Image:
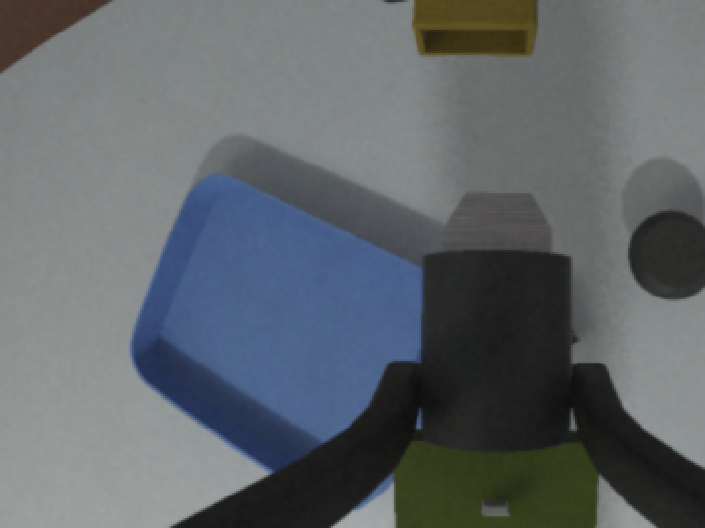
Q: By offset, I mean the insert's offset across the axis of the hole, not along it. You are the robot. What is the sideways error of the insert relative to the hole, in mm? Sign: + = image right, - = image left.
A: +4.4 mm
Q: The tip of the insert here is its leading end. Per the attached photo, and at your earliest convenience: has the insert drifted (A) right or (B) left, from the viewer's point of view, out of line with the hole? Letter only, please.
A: A
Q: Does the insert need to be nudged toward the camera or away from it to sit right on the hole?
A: Toward it
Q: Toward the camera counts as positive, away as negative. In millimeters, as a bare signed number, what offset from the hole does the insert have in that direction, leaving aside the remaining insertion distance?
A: -3.3
